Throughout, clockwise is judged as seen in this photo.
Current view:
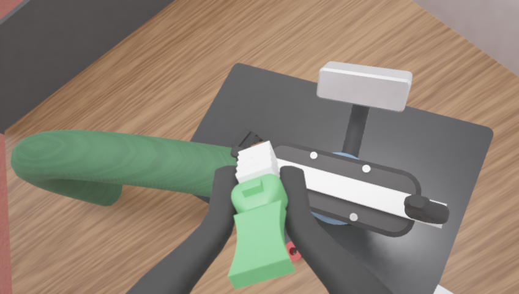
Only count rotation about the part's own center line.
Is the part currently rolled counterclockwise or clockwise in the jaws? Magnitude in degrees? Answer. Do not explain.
Counterclockwise, 21 degrees

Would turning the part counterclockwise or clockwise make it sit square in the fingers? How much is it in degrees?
Clockwise, 21 degrees
